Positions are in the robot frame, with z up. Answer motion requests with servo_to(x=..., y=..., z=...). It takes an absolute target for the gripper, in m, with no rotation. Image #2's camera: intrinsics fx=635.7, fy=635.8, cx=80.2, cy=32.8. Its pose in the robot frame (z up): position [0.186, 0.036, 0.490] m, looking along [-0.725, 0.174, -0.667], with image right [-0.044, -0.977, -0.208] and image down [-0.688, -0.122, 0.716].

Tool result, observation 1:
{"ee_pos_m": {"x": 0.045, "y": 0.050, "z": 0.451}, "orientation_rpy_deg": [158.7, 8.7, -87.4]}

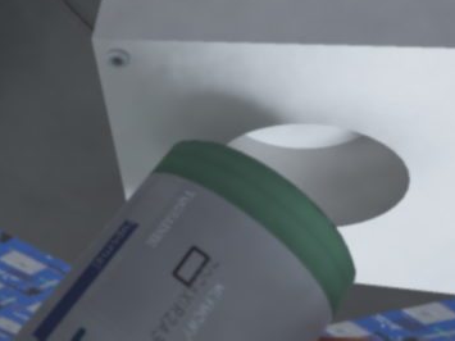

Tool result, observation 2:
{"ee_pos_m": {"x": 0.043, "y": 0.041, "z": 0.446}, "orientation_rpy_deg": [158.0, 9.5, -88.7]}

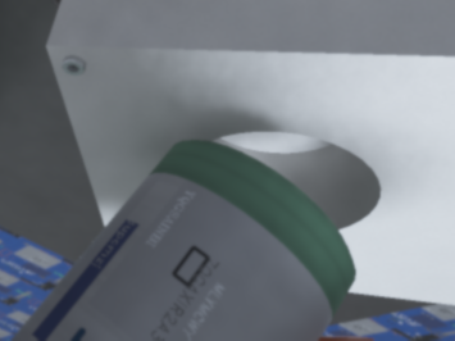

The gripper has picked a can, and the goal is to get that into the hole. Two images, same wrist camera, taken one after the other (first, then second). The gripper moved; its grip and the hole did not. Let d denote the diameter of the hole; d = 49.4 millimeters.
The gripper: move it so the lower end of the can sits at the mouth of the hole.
servo_to(x=0.032, y=0.036, z=0.433)

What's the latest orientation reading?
[158.0, 9.5, -88.7]

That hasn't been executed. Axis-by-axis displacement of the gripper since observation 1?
{"x": -0.002, "y": -0.009, "z": -0.005}

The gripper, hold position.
servo_to(x=0.043, y=0.041, z=0.446)
